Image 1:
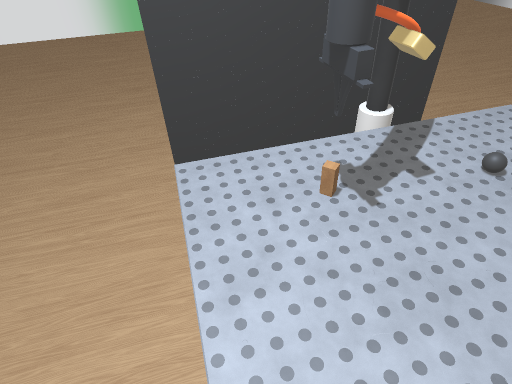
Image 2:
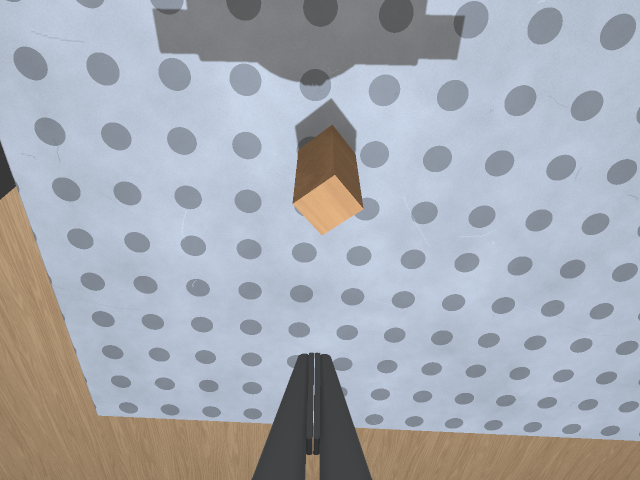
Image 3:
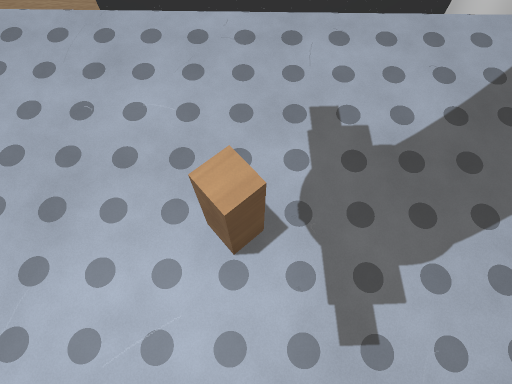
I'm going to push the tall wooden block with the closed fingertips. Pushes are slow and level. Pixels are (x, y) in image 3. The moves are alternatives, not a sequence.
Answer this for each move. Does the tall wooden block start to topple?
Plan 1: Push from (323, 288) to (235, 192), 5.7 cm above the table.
Yes
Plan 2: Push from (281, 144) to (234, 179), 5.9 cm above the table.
Yes
